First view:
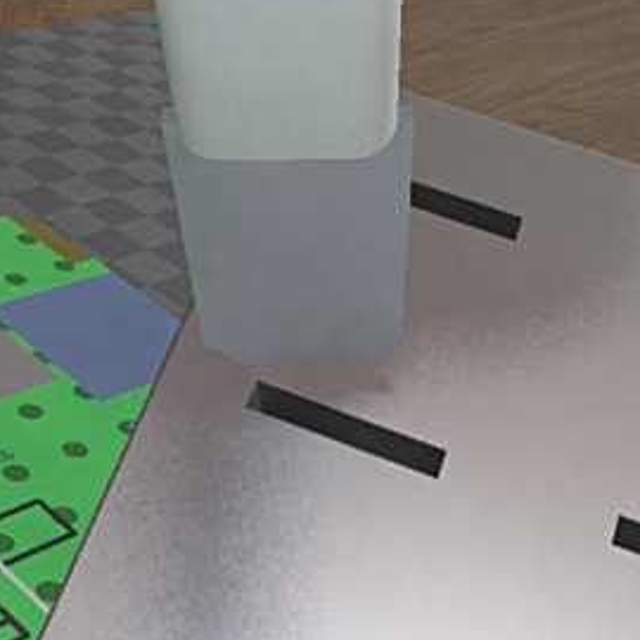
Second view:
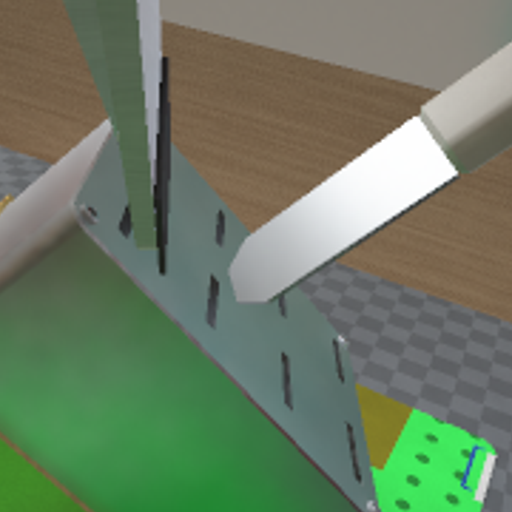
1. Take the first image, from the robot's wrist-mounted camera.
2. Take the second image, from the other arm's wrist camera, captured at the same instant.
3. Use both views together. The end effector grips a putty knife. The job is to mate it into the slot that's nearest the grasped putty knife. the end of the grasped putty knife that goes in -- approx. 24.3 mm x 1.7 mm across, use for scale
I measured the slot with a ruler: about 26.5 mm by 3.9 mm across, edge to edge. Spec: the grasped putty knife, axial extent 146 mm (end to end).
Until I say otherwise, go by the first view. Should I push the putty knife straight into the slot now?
Not yet. Turn the putty knife 21° clockwise, as seen from its back end. Move the putty knife 5 mm right and 5 mm to the near side. Then push it straight in.

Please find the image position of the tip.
(304, 362)

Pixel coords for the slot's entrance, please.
(345, 428)

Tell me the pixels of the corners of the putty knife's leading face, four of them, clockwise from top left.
(255, 360), (353, 359), (353, 365), (255, 366)

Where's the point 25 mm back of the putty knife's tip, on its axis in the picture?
(298, 278)

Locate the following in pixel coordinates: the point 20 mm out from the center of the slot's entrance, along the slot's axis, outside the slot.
(344, 370)

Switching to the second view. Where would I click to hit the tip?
(233, 286)

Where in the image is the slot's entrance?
(213, 300)

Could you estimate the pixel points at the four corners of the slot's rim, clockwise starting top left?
(211, 273), (219, 282), (215, 330), (205, 320)

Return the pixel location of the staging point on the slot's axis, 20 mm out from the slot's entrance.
(269, 261)

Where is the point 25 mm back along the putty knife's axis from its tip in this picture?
(309, 233)

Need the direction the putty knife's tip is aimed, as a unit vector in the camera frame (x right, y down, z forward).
[-0.76, 0.54, 0.37]

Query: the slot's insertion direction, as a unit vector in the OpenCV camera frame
[-0.76, 0.54, 0.37]

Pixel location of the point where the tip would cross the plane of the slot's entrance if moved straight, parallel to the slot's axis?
(205, 305)

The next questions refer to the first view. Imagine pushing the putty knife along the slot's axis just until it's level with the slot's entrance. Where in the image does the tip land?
(306, 391)
